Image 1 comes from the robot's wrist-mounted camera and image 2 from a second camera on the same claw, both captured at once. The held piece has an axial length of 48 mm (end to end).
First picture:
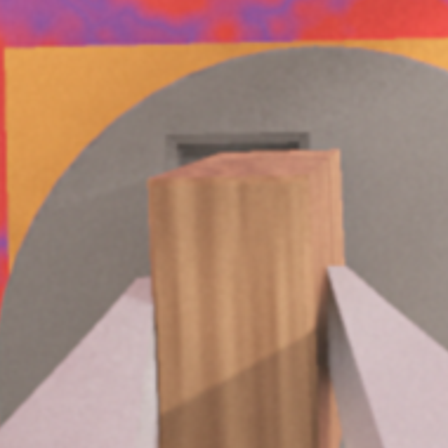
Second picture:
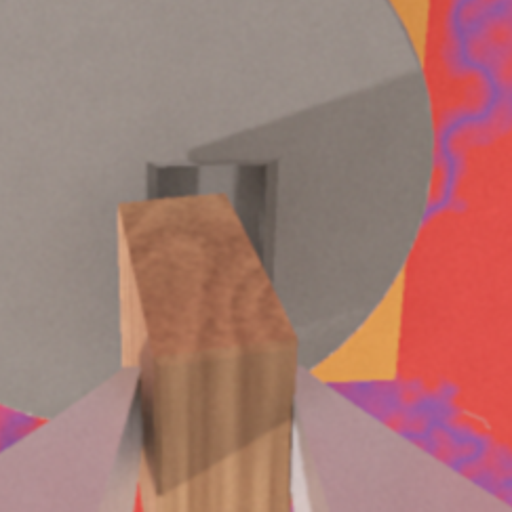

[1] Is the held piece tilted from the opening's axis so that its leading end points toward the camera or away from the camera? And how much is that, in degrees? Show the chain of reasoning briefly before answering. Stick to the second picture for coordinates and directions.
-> Leading end at [172, 292]
30 mm back along its center line: [202, 393]
If it were straight, that would be at [181, 391]
The difference has a component of 6.1 px away from the camera
At about 5.12 px/mm, that's 6.1 / 5.12 = 1.2 mm
Its back end leans asin(1.2 / 30) = 2° that way, so its leading end points toward the camera
=> toward, 2°
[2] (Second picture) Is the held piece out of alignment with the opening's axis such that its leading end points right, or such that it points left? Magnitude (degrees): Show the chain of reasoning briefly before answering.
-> Leading end at [172, 292]
30 mm back along its center line: [202, 393]
If it were straight, that would be at [181, 391]
The difference has a component of 20.4 px right
At about 6.08 px/mm, that's 20.4 / 6.08 = 3.4 mm
Its back end leans asin(3.4 / 30) = 7° that way, so its leading end points left
=> left, 7°
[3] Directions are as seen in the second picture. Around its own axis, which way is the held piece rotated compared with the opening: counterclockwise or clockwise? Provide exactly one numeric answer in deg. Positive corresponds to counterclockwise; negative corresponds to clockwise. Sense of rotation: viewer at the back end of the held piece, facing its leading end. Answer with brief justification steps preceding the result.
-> Across its leading end, its midline runs from [124, 298] to [219, 287]
Matched to the opening, that would run from [124, 297] to [219, 287]
So it's rolled about 1° counterclockwise
=> 1
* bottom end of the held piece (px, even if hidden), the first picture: [285, 274]
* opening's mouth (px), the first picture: [239, 265]
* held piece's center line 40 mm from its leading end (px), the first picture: [243, 333]
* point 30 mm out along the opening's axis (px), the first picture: [226, 307]
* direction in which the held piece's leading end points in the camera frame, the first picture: [0.14, 0.03, 0.99]
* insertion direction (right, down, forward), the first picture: [0.02, 0.01, 1.00]
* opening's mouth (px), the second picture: [211, 267]
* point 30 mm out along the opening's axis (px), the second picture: [227, 355]
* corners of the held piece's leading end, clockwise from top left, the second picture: [122, 204], [219, 195], [218, 372], [127, 384]
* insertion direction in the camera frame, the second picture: [-0.10, -0.27, 0.96]
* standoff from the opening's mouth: 8.8 mm
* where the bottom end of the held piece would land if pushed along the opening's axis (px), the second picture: [170, 269]
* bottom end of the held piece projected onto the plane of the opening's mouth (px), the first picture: [286, 263]
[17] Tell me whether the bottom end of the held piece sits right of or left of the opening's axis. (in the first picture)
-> right
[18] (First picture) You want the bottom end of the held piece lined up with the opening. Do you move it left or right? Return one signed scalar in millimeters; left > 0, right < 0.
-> 8.5
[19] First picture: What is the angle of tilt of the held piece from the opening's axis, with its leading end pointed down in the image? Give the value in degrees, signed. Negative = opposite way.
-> 1
